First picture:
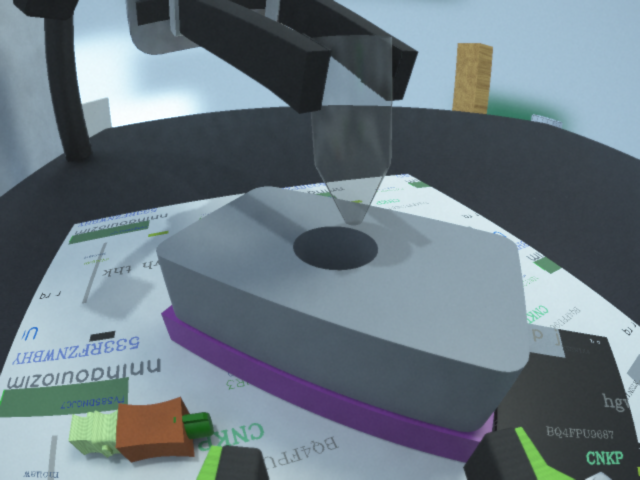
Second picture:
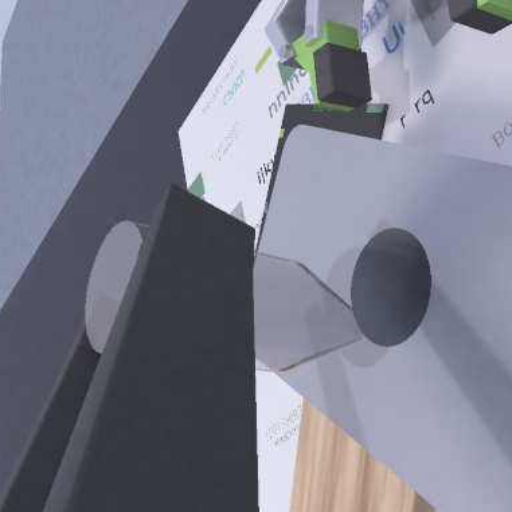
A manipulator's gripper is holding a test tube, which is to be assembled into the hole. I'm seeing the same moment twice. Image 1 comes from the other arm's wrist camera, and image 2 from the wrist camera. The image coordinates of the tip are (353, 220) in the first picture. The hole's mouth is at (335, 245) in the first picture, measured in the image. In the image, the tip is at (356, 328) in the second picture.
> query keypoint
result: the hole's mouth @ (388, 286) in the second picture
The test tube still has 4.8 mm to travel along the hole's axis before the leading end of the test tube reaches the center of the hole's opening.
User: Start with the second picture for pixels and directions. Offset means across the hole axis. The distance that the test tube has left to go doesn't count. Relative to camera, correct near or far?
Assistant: Near
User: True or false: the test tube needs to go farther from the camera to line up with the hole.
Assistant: False
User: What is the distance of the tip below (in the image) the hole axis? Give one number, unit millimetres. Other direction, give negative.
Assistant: 11.1
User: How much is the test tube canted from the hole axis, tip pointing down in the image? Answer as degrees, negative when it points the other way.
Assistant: 4
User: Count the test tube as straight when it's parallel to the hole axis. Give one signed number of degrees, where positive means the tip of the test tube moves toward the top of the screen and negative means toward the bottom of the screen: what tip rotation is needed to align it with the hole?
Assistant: 4
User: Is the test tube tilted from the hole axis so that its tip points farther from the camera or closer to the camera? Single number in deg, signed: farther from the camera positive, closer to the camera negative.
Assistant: 3
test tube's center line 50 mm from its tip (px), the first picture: (350, 81)
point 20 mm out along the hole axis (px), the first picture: (337, 191)
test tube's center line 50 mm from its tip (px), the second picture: (178, 297)
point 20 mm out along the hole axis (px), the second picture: (323, 278)
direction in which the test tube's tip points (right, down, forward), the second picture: [0.77, 0.21, 0.60]
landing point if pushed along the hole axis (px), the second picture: (371, 329)
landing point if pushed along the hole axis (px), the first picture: (352, 232)
